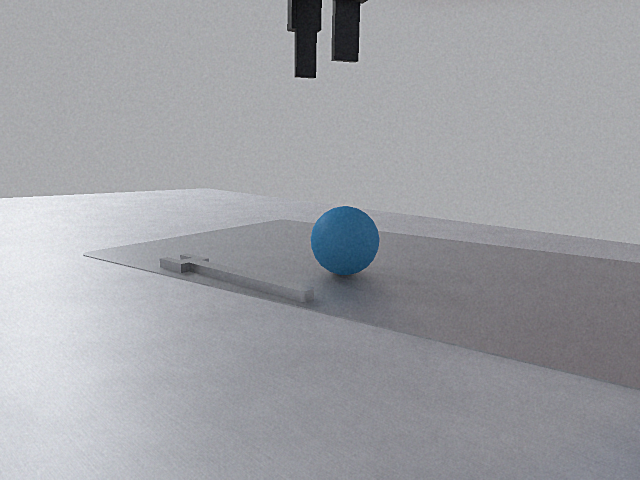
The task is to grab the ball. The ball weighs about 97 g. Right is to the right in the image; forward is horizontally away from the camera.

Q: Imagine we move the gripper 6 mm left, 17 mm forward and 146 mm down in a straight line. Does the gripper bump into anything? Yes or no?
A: Yes
